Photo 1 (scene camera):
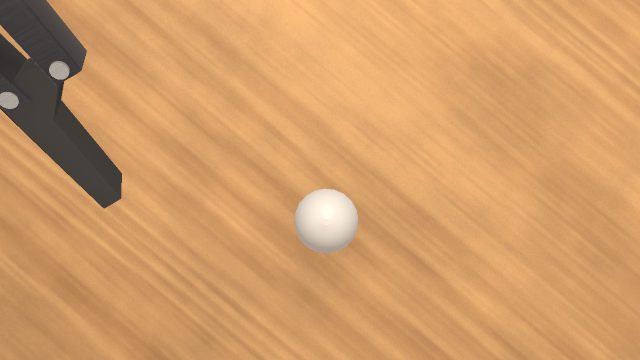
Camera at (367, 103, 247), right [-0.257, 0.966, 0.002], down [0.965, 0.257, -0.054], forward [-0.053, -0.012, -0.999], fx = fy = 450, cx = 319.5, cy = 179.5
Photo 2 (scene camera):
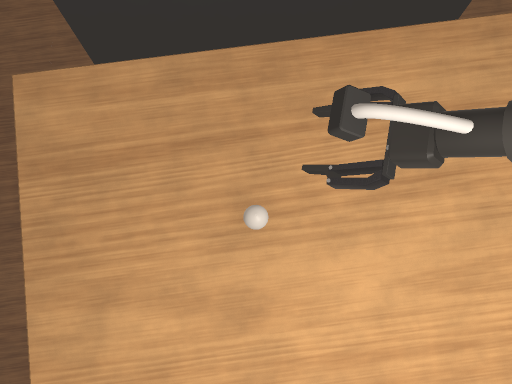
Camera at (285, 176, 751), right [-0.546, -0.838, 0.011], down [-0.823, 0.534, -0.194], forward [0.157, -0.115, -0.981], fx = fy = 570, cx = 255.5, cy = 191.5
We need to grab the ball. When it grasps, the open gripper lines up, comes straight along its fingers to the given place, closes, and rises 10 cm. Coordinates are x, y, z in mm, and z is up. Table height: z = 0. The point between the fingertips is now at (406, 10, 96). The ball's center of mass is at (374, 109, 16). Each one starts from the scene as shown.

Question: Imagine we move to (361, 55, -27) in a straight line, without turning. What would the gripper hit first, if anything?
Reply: The table

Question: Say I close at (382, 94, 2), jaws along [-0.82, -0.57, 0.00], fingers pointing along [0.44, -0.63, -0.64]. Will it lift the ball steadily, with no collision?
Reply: No.

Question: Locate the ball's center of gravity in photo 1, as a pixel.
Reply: (326, 220)

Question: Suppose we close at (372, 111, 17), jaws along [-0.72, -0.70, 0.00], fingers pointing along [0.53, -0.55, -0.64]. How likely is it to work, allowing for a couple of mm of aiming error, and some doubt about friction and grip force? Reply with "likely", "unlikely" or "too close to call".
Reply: likely

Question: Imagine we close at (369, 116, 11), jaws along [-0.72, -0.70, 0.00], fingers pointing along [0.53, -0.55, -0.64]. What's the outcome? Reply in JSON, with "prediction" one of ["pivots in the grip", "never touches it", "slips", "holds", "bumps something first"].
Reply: {"prediction": "holds"}

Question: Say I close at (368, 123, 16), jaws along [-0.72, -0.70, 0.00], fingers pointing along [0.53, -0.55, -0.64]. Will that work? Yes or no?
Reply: No

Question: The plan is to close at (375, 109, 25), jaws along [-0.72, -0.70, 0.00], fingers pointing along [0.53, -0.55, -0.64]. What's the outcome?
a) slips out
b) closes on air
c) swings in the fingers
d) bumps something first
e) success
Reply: e

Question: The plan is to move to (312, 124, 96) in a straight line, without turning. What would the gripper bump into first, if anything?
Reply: Nothing

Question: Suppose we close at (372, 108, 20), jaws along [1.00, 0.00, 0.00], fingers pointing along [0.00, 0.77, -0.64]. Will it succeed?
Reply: Yes

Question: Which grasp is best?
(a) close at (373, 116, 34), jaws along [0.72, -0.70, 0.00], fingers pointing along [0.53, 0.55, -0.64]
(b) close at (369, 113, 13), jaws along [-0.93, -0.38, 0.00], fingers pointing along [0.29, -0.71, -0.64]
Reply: (b)

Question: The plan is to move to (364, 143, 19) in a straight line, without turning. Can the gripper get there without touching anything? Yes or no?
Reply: No

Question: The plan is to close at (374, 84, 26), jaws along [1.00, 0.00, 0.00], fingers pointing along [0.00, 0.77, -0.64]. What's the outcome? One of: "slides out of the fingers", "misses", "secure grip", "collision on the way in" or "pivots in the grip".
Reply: misses

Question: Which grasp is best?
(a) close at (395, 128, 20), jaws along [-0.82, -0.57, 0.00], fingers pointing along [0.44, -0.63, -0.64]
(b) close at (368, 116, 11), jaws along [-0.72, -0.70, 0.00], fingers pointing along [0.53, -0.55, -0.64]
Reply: (b)

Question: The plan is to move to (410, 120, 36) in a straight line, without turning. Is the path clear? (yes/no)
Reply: yes
